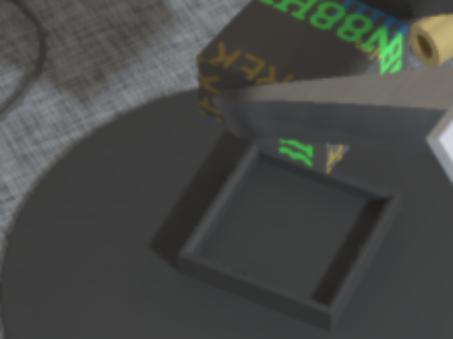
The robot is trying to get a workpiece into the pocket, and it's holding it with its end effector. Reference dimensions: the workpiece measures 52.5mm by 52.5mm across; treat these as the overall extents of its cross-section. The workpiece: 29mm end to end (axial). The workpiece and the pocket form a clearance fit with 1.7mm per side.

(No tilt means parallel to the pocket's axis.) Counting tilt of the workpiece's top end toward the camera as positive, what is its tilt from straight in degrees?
-2.1°
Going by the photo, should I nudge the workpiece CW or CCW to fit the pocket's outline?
Nudge it 7.6° CCW.
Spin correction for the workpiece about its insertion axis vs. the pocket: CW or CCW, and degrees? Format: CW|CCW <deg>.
CCW 7.6
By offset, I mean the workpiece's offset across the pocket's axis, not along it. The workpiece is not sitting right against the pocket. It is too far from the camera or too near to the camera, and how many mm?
Too far from the camera, by 2.2 mm.
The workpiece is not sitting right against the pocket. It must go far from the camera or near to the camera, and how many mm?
Near to the camera, by 2.2 mm.
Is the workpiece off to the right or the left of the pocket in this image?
The right
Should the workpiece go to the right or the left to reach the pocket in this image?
The left
